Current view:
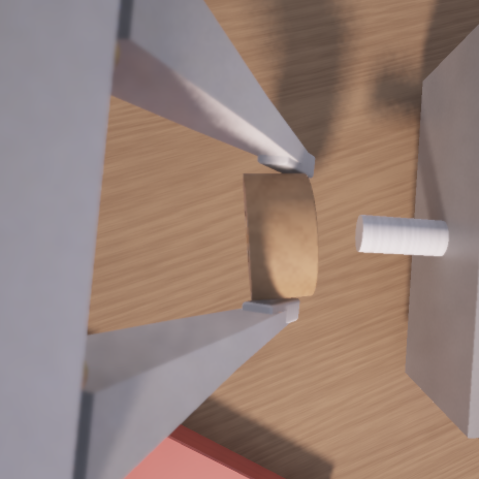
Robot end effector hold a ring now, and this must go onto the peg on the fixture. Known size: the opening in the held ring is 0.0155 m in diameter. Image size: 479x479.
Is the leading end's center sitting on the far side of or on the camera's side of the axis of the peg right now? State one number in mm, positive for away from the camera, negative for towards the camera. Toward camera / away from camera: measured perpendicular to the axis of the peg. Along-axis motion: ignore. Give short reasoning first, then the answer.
Leading end at (307, 234), peg at (359, 233)
Gap along the axis ≈ 16.1 mm
Pushed straight on, it lands at (359, 238)
Its miss has a component of 0.3 px towards the camera
Scale that way ≈ 0.64 px/mm
Offset = 0.3 / 0.64 = 0.5 mm
Answer: -0.5

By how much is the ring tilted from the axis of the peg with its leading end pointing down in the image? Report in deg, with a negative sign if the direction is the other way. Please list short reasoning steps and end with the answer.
Leading end at (307, 234)
10 mm back along its center line: (273, 236)
If it were straight, that would be at (273, 232)
The difference has a component of 3.7 px down in the image
At about 3.37 px/mm, that's 3.7 / 3.37 = 1.1 mm
Its back end leans asin(1.1 / 10) = 6° that way, so its leading end points up in the image
Answer: -6

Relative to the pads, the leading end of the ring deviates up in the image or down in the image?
Up

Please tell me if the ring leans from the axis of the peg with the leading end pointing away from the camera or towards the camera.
Away
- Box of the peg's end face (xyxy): [355, 214, 363, 251]
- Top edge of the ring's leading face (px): (303, 173)
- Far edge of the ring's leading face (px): (298, 234)
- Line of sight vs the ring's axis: 81°
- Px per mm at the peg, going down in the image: 3.2
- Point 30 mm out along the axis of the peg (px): (260, 226)
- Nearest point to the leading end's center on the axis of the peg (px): (307, 229)
